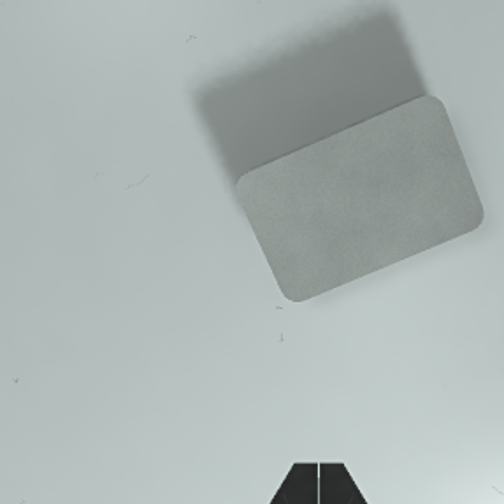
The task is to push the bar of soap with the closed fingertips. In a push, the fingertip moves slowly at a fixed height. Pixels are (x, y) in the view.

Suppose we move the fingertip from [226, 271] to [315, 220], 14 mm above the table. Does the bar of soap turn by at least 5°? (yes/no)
no
